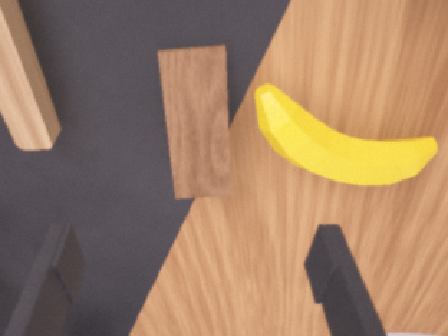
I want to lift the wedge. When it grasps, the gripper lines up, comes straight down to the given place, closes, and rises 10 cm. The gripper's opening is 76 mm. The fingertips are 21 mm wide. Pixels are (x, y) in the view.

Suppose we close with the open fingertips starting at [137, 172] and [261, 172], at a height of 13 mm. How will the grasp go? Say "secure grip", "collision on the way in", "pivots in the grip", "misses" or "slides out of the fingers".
secure grip
